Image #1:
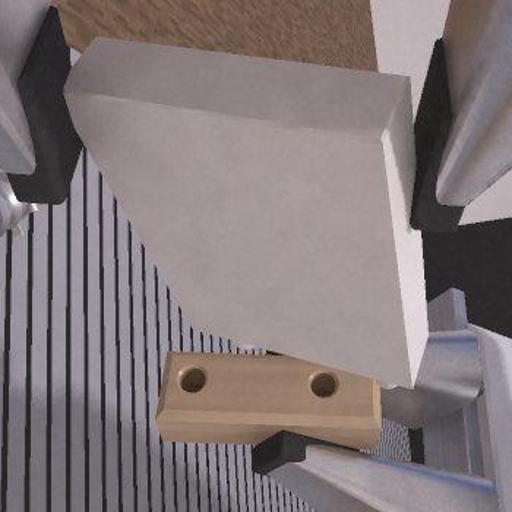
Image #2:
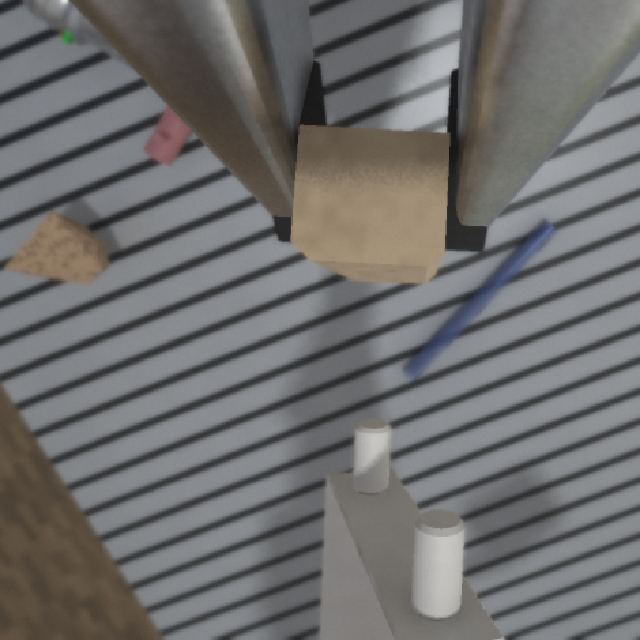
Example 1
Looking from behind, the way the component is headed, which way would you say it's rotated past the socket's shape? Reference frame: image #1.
Clockwise.

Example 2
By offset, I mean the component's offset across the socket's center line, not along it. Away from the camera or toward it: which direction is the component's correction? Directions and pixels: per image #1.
Away from the camera.

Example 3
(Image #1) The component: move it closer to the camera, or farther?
Farther

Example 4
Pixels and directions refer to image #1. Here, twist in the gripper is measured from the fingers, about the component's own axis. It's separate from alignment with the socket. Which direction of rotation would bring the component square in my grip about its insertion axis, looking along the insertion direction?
Counterclockwise

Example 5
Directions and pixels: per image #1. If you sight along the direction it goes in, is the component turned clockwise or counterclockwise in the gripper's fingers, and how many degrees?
Clockwise, 18 degrees

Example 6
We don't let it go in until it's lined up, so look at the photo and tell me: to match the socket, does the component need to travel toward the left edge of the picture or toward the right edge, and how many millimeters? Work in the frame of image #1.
Toward the left edge, 14 mm

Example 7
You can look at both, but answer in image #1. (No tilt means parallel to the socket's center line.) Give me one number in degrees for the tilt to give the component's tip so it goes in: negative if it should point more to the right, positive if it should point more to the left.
+10°

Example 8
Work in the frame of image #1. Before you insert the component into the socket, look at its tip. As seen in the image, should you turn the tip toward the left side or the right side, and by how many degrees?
The left side, 10 degrees
